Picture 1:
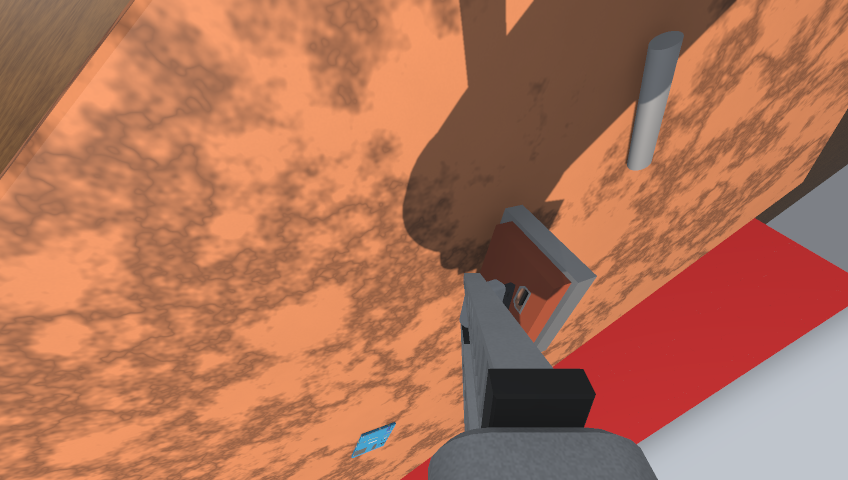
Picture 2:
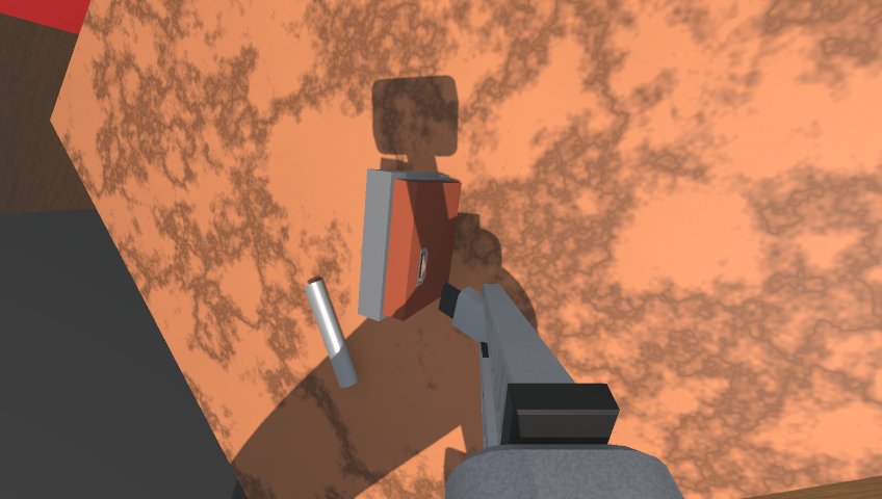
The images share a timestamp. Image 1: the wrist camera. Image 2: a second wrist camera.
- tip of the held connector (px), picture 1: (508, 295)
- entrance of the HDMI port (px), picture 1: (520, 298)
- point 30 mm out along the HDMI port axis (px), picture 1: (469, 316)
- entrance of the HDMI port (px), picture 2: (422, 266)
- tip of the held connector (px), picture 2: (443, 295)
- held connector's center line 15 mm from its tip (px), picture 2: (471, 312)
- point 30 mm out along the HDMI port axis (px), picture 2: (486, 283)
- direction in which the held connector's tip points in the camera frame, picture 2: [-0.78, -0.44, 0.45]
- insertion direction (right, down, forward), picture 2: [-0.89, -0.21, 0.39]
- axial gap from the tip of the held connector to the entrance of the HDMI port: 12.3 mm
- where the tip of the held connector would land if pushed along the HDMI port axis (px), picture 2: (418, 287)
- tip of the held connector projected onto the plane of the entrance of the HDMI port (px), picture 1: (529, 288)
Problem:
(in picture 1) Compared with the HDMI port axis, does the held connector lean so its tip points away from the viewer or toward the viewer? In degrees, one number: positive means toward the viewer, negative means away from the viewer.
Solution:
-15.0
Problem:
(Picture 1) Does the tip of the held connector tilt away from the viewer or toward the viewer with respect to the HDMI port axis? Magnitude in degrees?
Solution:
15.0 degrees away
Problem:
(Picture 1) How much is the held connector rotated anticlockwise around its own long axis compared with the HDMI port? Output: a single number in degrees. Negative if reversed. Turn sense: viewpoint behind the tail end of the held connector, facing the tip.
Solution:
+15.8
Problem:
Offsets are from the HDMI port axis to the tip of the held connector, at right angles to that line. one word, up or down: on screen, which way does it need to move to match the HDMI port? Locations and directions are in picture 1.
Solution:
down
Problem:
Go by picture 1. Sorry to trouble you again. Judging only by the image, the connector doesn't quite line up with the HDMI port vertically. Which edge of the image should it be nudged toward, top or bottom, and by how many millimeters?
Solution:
Bottom, 3.2 mm
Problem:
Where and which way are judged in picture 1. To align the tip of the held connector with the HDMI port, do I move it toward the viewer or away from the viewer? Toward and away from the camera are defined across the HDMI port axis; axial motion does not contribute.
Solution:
away
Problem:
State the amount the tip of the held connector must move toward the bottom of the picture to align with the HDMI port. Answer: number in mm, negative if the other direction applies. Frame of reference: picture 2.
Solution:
-9.5
